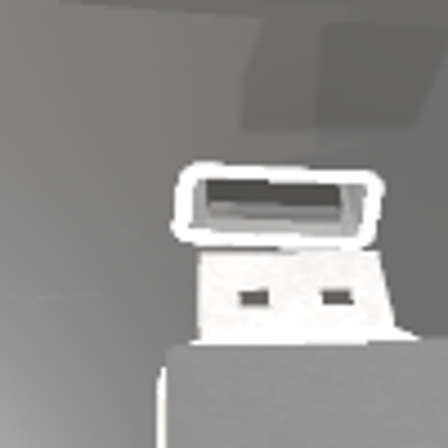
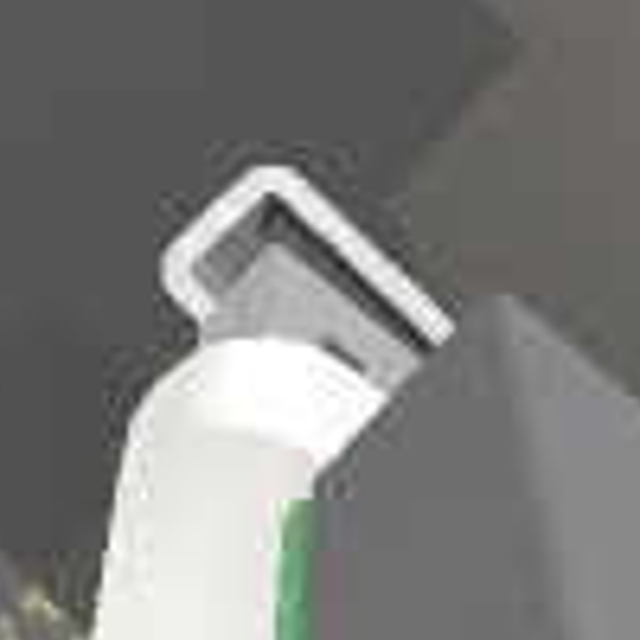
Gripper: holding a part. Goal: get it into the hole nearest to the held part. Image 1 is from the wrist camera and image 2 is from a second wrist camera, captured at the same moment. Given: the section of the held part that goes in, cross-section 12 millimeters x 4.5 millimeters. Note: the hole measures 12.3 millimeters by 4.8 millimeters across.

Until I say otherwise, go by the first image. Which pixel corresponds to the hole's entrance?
[278, 208]
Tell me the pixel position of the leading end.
[286, 276]
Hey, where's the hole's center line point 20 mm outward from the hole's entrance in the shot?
[303, 374]
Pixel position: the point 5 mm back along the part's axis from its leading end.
[292, 317]
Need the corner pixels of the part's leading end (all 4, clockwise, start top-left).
[198, 250], [377, 247], [373, 299], [196, 302]
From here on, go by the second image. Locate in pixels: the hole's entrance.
[340, 334]
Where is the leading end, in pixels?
[359, 381]
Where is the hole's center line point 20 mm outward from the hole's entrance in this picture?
[328, 585]
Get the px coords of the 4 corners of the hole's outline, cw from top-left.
[184, 269], [271, 187], [494, 399], [407, 480]
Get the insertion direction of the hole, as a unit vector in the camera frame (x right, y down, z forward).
[0.00, -0.17, 0.99]
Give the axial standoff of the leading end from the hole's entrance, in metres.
0.0068 m
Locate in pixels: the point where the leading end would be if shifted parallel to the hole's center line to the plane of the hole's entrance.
[361, 306]
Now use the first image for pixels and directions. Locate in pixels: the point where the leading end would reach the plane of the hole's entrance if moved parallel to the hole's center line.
[279, 224]
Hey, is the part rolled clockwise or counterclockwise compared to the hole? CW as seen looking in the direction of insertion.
Counterclockwise
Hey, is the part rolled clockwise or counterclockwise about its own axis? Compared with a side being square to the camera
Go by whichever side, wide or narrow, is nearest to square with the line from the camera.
Clockwise
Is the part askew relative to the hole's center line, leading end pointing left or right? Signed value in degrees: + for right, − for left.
0
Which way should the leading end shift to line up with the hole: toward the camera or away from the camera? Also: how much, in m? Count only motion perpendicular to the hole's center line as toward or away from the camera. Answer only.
Toward, 0.0014 m
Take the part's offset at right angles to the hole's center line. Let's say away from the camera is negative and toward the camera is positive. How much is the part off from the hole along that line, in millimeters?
-1.4 mm
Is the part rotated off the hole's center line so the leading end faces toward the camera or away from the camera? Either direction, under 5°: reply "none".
none
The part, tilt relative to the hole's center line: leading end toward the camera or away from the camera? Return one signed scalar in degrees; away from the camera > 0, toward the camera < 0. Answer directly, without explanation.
0
